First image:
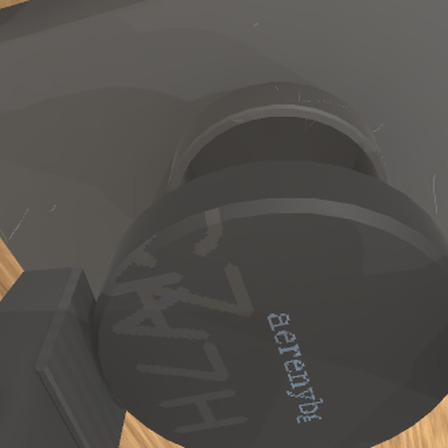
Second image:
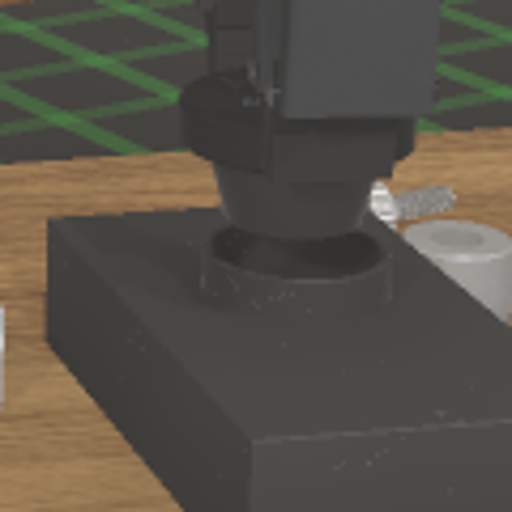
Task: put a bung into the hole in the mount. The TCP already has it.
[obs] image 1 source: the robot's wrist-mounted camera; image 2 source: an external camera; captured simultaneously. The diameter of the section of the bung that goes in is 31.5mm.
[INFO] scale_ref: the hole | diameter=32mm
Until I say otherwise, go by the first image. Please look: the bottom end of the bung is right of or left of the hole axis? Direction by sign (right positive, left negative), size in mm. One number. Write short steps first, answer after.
Leading end at (277, 242), hole at (279, 214)
Gap along the axis ≈ 6.0 mm
Pushed straight in, it lands at (276, 219)
Its miss has a component of 4.4 px left
Scale that way ≈ 6.42 px/mm
Offset = 4.4 / 6.42 = 0.7 mm
Final answer: -0.7
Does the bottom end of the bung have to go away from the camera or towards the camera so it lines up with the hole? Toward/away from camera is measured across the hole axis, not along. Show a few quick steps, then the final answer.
The first image: leading end at (277, 242), hole at (279, 214)
The second image: leading end at (292, 217), hole at (296, 248)
Let g be the gap along the axis, d the offset away from the first image's camera, and s the offset to the right in the first image
s ≈ -0.7 mm
In the first image it looks 4.0 mm out along the axis: 0.55 g + 0.83 d + 0.01 s = 4.0
In the second image it looks 5.8 mm out along the axis: 0.94 g - 0.07 d - 0.33 s = 5.8
Solving: g = 6.0 mm, d = 0.9 mm
Final answer: towards
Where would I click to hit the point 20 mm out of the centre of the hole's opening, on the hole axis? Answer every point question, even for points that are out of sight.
(287, 300)
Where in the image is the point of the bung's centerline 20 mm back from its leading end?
(282, 340)
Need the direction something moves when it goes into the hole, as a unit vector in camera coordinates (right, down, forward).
[-0.04, -0.65, 0.76]
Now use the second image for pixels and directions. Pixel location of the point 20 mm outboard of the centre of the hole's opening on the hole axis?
(301, 148)
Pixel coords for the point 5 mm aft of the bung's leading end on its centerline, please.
(293, 192)
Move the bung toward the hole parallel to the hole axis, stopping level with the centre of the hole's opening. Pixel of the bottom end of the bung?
(291, 247)
